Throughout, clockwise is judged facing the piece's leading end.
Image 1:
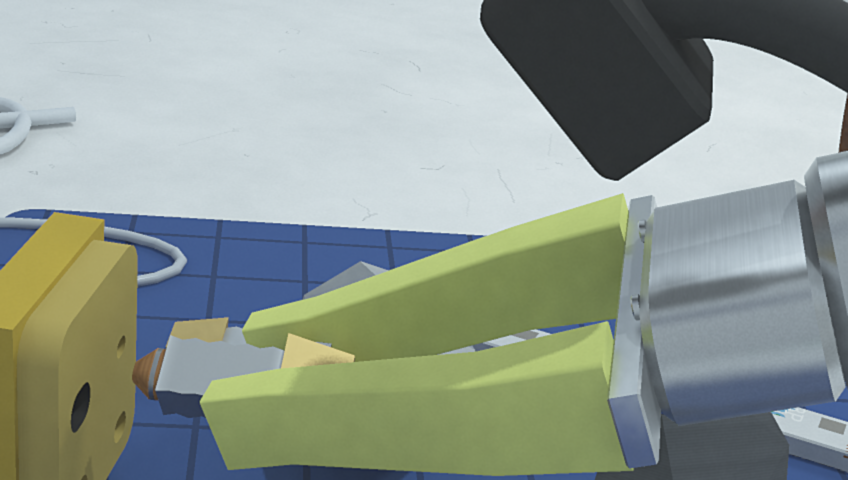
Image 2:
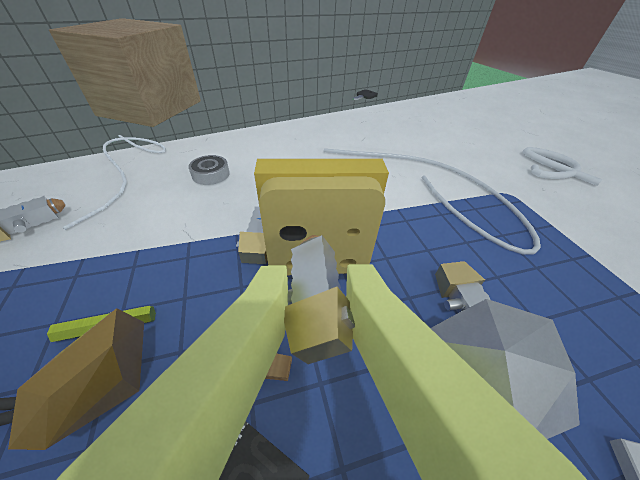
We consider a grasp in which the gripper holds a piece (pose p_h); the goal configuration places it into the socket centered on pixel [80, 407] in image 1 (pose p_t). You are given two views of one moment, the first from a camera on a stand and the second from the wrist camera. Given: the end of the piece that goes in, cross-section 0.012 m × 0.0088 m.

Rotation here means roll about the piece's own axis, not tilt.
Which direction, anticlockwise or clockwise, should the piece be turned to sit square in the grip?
anticlockwise
